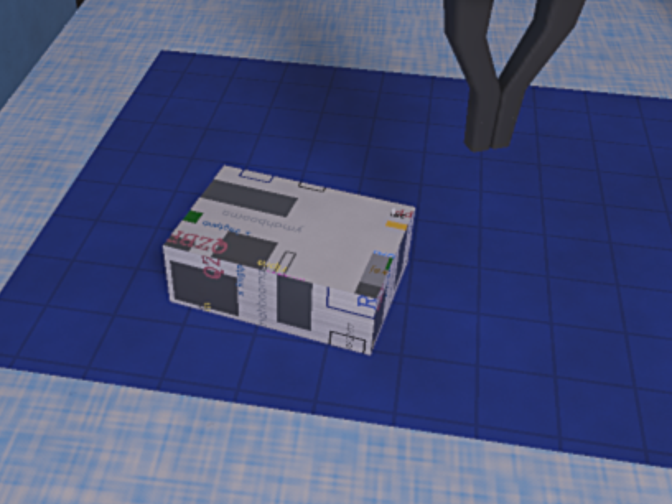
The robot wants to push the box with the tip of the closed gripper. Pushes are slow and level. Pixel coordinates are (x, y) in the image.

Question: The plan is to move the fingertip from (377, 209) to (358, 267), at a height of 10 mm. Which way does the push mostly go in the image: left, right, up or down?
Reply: down

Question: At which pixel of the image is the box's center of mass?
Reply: (292, 254)

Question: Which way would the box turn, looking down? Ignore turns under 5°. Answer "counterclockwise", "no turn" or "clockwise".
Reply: clockwise
